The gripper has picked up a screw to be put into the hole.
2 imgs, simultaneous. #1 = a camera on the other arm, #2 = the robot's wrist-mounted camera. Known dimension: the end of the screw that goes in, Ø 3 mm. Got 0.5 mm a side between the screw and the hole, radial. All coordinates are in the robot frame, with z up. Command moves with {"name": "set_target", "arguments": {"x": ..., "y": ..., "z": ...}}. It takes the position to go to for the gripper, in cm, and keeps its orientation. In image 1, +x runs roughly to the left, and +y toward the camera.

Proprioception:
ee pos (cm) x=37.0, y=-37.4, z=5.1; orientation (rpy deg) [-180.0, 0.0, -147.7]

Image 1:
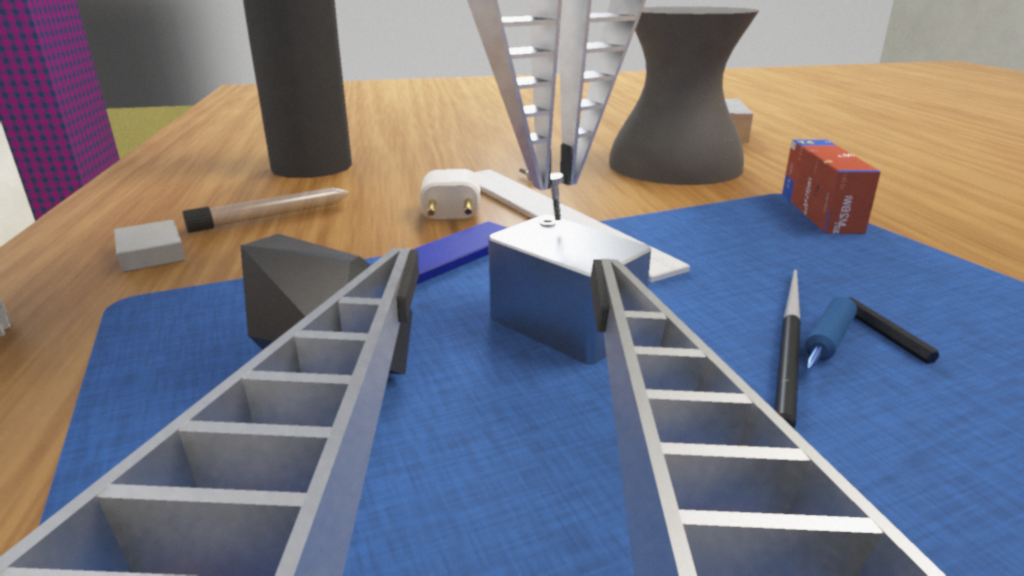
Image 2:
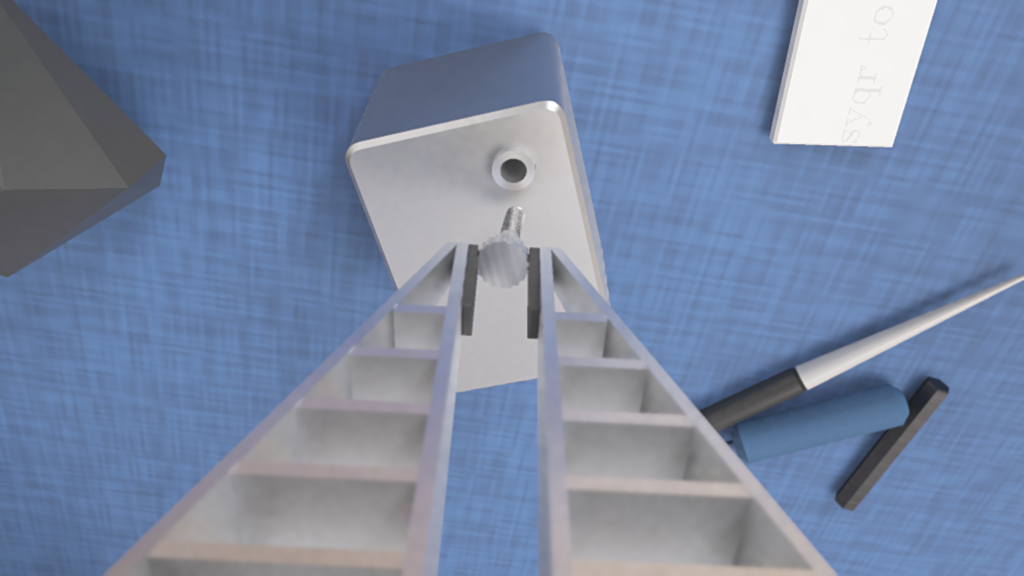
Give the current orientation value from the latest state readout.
[-180.0, 0.0, -147.7]

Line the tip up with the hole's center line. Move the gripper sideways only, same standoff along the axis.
{"name": "set_target", "arguments": {"x": 37.4, "y": -37.9, "z": 5.1}}
